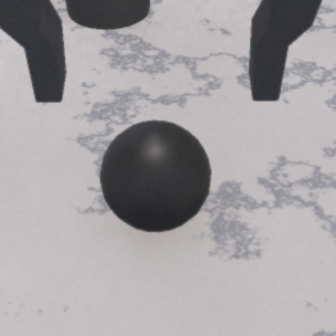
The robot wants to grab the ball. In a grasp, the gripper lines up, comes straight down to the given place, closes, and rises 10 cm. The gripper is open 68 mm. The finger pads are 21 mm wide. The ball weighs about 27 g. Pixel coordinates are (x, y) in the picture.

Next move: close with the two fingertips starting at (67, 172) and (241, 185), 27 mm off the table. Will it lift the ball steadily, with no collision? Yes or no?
Yes
